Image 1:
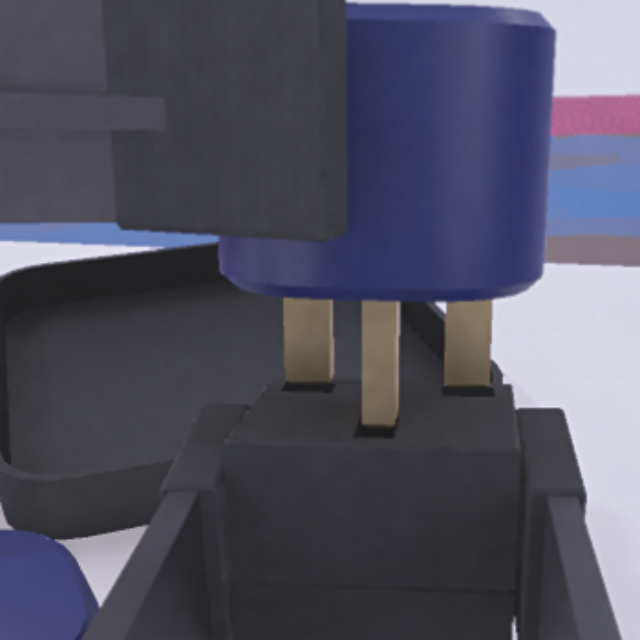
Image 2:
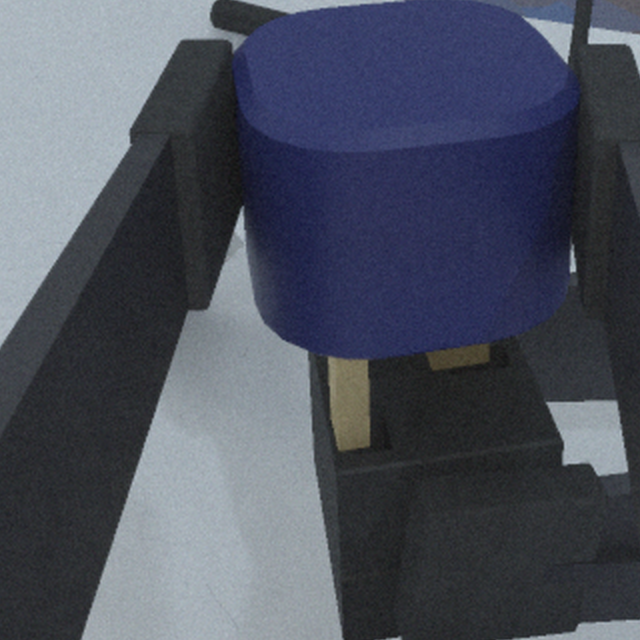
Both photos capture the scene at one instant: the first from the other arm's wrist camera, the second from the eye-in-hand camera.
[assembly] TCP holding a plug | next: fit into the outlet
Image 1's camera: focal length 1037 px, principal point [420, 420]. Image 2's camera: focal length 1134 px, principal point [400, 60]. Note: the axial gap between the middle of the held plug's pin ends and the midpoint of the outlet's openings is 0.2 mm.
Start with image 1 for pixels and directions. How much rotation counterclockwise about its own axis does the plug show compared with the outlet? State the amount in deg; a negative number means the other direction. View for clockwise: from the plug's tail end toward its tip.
+2

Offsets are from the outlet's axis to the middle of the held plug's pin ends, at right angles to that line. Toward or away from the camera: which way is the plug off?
Away from the camera

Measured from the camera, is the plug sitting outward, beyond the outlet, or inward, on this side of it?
Outward
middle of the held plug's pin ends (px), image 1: [384, 401]
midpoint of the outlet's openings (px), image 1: [382, 409]
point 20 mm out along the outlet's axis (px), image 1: [382, 253]
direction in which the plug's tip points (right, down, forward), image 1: [-0.02, 0.95, 0.30]
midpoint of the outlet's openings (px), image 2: [424, 366]
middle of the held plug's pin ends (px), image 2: [404, 367]
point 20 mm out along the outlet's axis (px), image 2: [423, 245]
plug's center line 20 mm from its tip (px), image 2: [403, 246]
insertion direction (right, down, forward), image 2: [0.01, 0.91, 0.42]
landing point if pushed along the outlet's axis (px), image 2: [404, 368]
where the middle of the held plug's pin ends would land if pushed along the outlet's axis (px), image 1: [384, 403]
